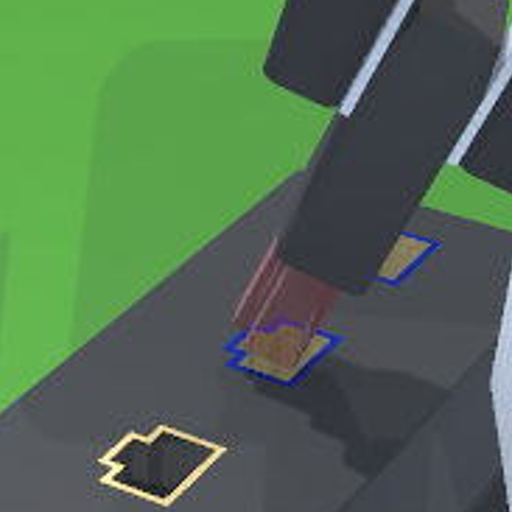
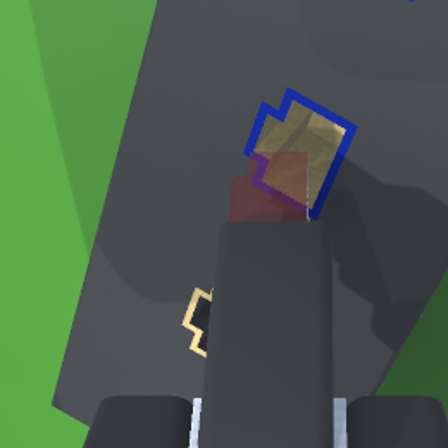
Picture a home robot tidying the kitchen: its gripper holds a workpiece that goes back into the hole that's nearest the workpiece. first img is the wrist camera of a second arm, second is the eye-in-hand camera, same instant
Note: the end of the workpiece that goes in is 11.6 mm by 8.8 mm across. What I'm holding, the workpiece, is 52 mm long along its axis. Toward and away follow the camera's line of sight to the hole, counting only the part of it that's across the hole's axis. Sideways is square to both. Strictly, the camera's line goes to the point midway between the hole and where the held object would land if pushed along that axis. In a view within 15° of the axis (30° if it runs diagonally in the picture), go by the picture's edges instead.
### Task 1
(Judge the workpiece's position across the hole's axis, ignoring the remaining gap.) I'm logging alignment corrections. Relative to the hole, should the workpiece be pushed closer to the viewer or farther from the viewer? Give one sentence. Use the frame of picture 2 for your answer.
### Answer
It should be pushed closer to the viewer.

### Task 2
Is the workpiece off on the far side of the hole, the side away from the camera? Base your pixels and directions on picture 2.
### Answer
Yes

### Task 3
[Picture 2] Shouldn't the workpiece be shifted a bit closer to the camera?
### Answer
Yes

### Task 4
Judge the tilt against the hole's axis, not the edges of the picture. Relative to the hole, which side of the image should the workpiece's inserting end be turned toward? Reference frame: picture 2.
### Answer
Right

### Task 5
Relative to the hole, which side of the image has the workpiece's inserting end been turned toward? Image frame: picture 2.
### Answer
Left

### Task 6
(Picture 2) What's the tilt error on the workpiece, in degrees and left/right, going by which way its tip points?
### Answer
20.5° left

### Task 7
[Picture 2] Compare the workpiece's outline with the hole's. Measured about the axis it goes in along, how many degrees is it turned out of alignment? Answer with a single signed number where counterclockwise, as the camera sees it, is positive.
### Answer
+20.1 degrees

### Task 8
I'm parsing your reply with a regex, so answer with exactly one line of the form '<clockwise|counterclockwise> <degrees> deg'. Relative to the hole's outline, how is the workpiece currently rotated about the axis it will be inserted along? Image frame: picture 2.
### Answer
counterclockwise 20.1 deg
